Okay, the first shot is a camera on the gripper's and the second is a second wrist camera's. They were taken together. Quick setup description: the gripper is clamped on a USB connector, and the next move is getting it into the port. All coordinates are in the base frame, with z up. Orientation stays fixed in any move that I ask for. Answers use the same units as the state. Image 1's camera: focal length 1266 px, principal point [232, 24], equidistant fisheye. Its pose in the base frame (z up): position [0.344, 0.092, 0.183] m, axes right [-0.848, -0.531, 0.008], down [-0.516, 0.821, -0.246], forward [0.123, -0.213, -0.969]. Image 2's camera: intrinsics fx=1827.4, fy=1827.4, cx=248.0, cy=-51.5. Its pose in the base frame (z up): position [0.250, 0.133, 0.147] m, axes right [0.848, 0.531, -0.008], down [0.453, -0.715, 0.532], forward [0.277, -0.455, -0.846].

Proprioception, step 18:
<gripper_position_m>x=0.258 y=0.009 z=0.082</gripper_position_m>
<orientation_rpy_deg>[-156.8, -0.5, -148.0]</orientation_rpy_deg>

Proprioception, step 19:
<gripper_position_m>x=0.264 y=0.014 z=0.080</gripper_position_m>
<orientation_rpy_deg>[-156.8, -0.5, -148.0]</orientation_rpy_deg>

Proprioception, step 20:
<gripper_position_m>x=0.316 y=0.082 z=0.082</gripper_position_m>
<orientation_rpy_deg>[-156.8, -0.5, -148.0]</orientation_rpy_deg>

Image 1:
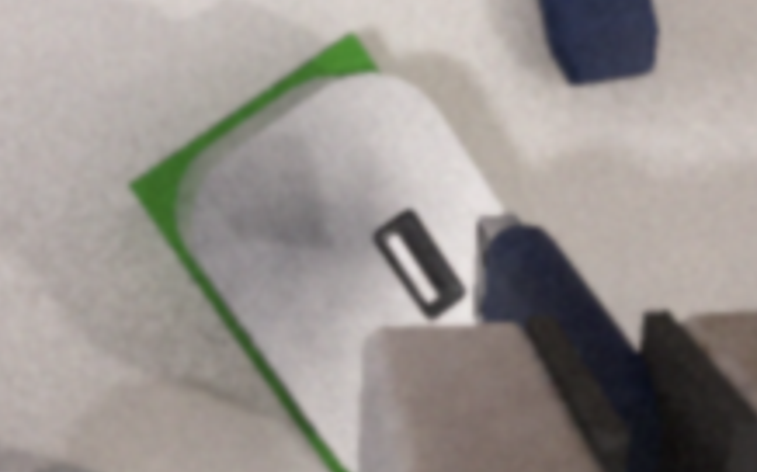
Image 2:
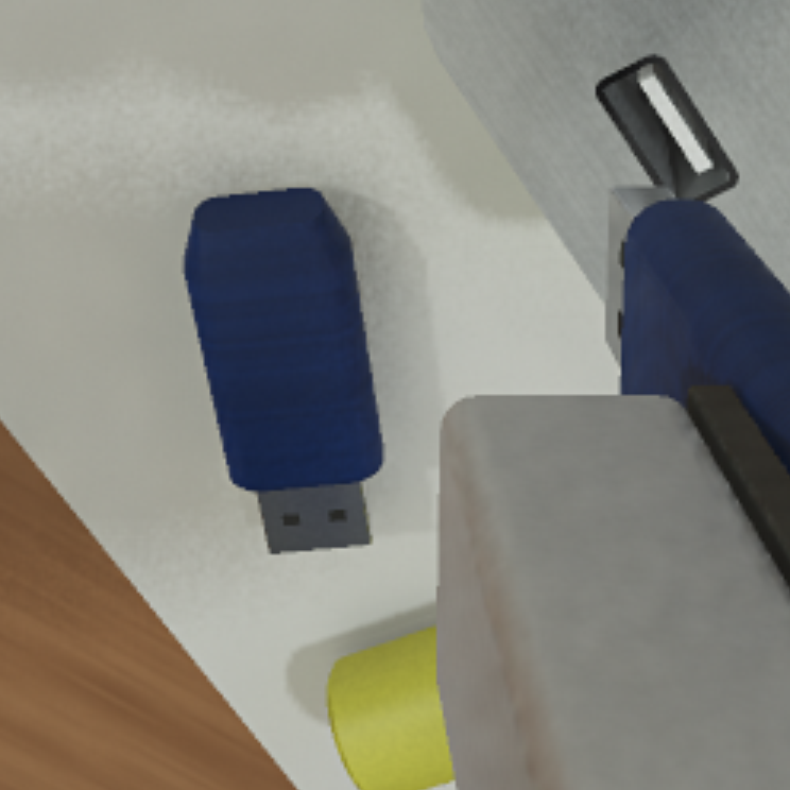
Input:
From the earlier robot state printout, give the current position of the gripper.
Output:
x=0.316 y=0.082 z=0.082
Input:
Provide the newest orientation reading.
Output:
[-156.8, -0.5, -148.0]
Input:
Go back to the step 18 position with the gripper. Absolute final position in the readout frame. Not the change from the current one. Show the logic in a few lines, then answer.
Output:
Now at x=0.316 y=0.082 z=0.082
Move by x=-0.058 y=-0.073 z=0.000
x: 0.316 - 0.058 = 0.258
y: 0.082 - 0.073 = 0.009
z: 0.082 + 0.000 = 0.082
So: x=0.258 y=0.009 z=0.082
